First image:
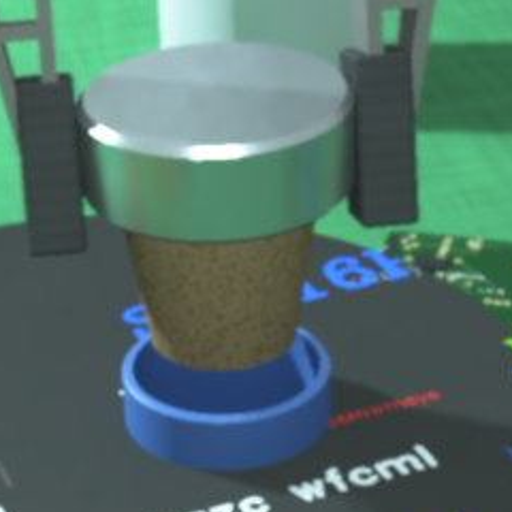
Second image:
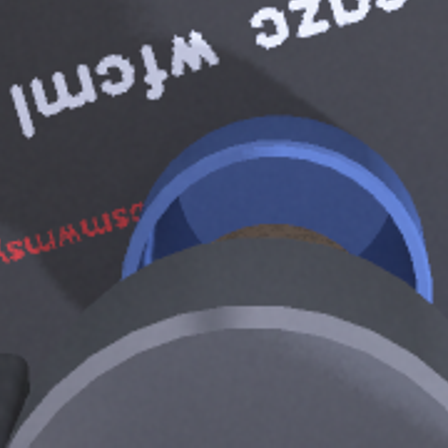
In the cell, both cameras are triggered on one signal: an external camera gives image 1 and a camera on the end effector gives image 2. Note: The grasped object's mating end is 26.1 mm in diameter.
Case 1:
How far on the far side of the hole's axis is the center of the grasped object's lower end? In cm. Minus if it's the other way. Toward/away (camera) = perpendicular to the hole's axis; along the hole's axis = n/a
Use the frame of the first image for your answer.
0.17
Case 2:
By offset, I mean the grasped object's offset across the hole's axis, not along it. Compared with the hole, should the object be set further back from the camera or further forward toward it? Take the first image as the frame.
Further forward
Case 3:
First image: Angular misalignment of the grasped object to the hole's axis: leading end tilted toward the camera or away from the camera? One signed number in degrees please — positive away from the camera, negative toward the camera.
0.0
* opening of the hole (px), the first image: (225, 363)
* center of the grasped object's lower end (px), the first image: (223, 332)
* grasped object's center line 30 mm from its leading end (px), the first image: (215, 138)
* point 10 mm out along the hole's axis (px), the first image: (223, 302)
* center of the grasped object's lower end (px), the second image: (273, 337)
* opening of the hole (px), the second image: (275, 298)
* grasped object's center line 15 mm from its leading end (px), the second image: (266, 423)
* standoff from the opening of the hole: 0.40 cm
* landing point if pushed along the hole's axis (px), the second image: (275, 317)
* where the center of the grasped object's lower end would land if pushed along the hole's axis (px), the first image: (224, 357)
